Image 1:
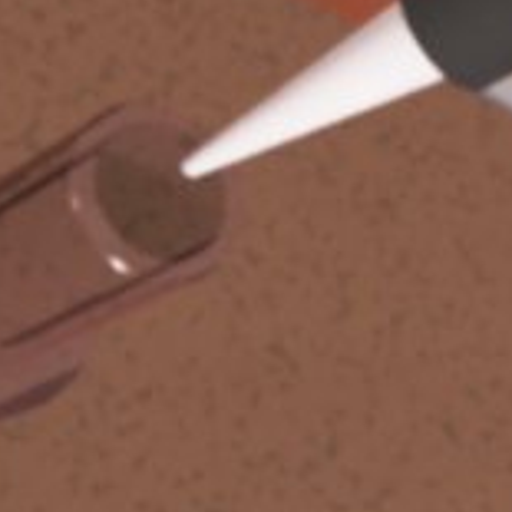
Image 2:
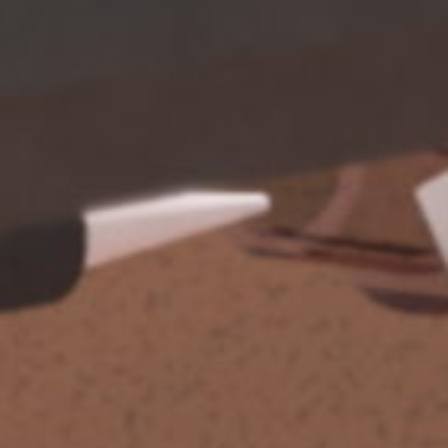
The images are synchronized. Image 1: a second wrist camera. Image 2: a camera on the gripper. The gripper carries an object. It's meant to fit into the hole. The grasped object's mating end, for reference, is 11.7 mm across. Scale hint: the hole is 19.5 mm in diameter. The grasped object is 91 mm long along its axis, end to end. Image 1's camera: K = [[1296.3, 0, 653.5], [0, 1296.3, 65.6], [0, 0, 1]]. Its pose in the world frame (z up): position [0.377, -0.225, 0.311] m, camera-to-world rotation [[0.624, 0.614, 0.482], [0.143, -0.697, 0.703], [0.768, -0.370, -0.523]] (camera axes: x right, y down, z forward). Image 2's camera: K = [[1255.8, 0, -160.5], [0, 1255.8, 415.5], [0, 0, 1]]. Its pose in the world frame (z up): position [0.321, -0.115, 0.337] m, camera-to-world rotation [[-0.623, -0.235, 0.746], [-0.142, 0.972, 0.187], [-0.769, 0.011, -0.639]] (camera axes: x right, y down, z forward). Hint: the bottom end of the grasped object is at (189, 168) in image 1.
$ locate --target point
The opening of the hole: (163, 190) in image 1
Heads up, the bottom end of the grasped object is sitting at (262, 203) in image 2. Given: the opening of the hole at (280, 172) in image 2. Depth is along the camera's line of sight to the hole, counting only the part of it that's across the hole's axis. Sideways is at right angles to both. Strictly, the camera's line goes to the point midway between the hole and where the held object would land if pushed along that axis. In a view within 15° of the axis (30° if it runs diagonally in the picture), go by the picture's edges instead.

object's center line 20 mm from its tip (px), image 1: (301, 106)
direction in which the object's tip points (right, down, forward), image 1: [-0.85, 0.43, 0.31]
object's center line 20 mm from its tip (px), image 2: (168, 217)
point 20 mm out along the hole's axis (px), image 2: (202, 155)
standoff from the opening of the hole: 0.4 mm
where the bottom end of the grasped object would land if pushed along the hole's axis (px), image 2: (264, 204)
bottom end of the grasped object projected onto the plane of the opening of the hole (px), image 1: (187, 169)
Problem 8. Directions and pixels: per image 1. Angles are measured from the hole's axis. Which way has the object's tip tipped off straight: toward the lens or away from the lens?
Toward the lens, by 13°.
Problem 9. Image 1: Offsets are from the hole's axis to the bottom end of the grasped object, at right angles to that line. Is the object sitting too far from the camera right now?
Yes
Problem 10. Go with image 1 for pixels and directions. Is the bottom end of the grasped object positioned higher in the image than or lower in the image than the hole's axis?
higher
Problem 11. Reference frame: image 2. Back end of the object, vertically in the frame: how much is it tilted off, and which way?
12°, down
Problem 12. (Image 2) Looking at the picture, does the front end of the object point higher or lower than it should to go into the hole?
higher
